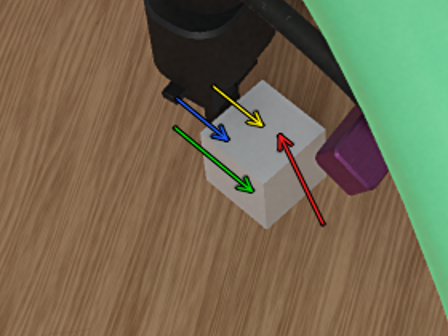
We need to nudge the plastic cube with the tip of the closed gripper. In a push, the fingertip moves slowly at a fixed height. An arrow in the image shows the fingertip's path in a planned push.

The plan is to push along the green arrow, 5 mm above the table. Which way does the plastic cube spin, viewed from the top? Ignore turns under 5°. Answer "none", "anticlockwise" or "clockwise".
anticlockwise
